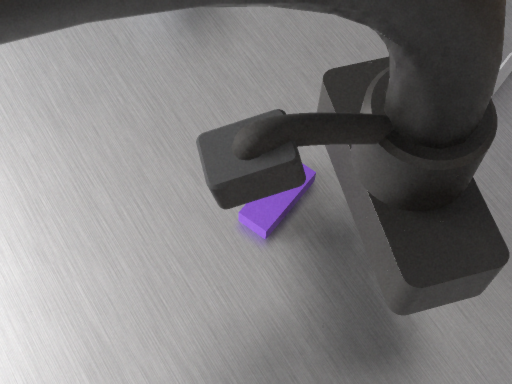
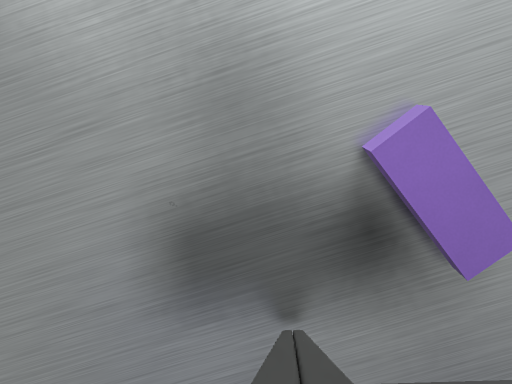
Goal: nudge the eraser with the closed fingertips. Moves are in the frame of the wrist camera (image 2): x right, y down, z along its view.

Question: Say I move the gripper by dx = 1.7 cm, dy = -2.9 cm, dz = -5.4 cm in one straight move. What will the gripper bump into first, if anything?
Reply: Nothing
